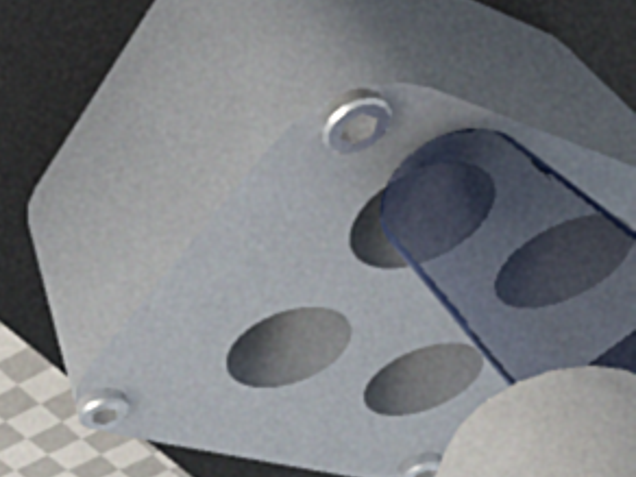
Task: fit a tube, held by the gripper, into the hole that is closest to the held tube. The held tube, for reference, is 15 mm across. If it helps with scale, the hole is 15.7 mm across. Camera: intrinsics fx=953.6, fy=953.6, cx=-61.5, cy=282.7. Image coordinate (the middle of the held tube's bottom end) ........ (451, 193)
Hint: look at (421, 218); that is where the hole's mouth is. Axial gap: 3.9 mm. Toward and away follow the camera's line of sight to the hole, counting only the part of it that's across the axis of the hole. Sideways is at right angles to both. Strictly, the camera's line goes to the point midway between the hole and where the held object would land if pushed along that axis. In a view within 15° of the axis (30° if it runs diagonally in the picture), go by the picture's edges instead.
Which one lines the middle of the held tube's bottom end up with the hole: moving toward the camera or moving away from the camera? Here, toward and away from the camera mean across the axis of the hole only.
away
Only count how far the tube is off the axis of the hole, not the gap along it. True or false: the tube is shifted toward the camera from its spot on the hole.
True
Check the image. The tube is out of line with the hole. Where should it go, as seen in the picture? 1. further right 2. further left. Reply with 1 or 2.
2
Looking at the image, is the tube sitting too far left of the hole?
No
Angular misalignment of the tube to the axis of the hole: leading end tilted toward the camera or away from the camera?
away
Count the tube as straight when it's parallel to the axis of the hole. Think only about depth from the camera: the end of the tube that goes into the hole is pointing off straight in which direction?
Away from the camera
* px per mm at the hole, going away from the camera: 5.7
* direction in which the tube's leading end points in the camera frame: [0.00, -0.52, 0.85]
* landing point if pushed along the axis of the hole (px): (433, 168)
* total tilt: 16°
